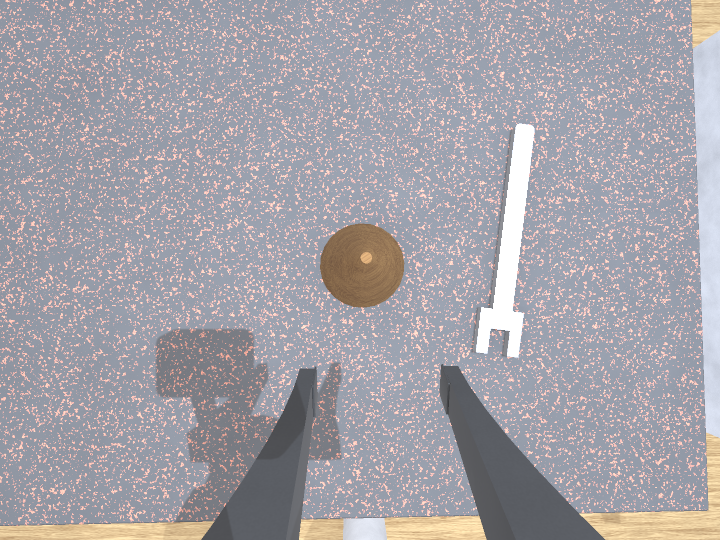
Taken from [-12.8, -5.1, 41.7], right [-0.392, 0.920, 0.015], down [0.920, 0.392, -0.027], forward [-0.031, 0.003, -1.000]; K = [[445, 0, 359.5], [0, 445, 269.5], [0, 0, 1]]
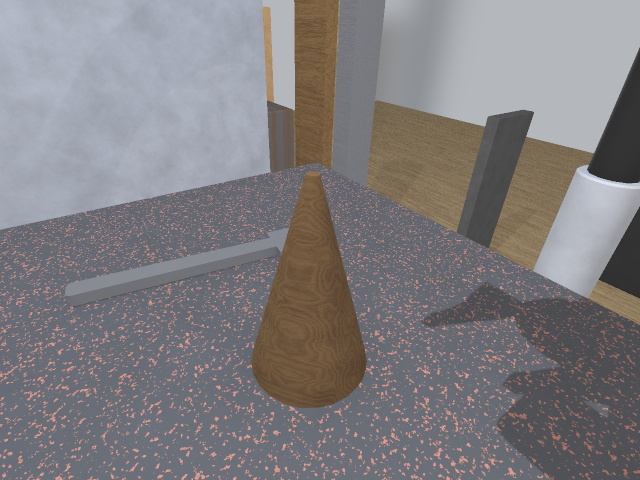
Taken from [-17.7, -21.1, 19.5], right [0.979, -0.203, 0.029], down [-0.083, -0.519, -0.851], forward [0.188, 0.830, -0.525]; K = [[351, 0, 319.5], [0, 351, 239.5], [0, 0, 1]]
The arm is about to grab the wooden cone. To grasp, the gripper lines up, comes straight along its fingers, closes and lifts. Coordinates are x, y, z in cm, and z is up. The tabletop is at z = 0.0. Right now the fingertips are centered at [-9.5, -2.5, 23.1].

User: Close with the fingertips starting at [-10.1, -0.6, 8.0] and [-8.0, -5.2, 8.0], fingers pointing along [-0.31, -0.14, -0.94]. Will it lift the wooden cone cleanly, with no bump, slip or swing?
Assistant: No.
